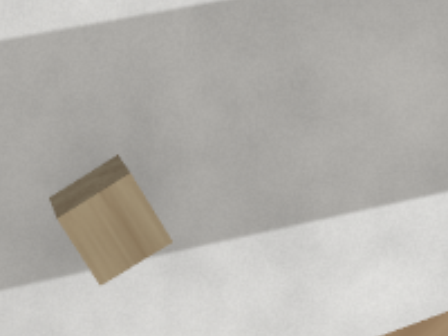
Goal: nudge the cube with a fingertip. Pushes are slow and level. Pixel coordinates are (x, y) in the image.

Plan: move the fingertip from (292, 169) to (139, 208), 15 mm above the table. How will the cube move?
It slides along with almost no turn.
